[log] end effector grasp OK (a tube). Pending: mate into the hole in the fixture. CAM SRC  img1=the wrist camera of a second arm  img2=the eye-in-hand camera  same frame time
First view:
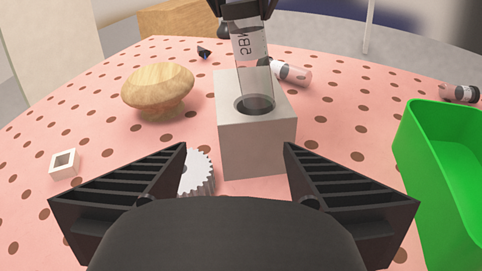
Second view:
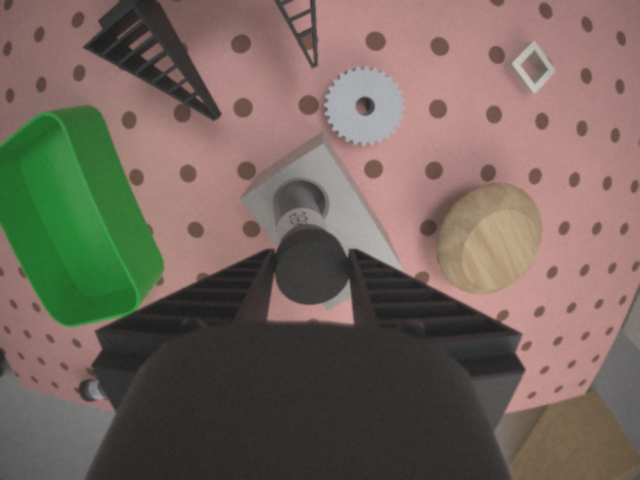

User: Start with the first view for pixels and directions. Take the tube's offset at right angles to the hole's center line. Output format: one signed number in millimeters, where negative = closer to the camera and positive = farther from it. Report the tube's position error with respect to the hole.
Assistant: -2.0
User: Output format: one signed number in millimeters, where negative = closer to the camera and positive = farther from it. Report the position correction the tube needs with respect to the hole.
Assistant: 2.0
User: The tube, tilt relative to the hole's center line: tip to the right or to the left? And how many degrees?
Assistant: 8 deg right
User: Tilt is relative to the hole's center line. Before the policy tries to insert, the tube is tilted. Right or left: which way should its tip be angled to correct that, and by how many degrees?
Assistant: Left, 8 degrees
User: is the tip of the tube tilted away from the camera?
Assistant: no
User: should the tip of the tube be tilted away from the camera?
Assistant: yes
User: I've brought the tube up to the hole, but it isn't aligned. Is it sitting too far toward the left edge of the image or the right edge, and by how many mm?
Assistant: The right edge, 3.1 mm
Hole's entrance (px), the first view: (254, 103)
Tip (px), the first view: (259, 103)
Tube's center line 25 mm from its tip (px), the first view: (253, 68)
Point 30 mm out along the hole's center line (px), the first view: (253, 63)
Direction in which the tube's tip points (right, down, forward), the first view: [0.17, 0.83, 0.53]
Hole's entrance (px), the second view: (301, 204)
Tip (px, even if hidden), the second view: (293, 204)
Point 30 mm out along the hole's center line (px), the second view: (297, 226)
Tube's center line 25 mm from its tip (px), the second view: (299, 223)
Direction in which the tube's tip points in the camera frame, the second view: [-0.16, -0.43, 0.89]
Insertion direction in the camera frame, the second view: [0.00, -0.41, 0.91]
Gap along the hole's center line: 1.8 mm
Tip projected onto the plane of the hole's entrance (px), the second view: (293, 203)
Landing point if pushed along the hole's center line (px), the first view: (259, 105)
